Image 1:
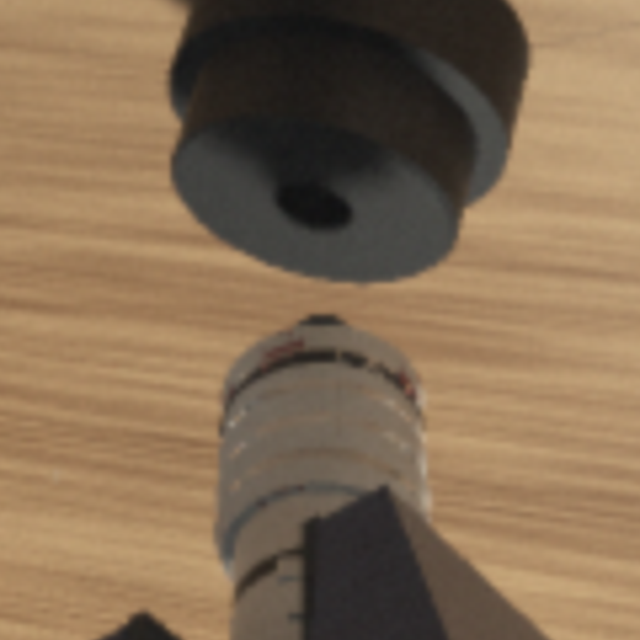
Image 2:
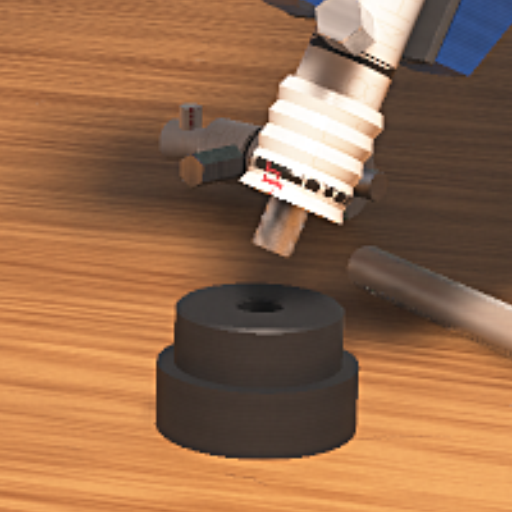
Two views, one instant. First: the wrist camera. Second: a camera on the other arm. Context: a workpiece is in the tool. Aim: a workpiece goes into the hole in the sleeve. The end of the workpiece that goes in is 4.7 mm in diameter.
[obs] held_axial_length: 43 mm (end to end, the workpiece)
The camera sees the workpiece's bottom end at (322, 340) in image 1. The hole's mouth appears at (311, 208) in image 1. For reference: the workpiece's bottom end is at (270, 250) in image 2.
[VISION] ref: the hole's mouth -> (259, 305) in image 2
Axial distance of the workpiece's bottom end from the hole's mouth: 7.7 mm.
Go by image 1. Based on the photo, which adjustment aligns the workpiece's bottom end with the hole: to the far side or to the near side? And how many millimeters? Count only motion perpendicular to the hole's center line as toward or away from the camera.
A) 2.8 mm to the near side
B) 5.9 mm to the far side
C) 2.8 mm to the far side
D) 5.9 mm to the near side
A
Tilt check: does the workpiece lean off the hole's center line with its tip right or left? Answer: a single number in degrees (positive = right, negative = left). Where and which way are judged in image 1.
-10
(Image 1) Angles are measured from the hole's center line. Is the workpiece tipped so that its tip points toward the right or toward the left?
Its tip points toward the left.
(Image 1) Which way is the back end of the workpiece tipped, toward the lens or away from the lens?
Toward the lens
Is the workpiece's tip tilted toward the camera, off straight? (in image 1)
No.
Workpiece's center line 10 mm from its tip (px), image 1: (322, 447)
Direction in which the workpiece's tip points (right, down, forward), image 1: [0.00, -0.61, 0.80]
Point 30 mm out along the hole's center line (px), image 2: (268, 47)
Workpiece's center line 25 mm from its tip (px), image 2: (357, 45)
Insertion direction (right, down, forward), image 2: [-0.04, 0.94, 0.33]
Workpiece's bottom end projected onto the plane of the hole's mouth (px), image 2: (268, 315)
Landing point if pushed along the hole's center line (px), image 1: (349, 241)
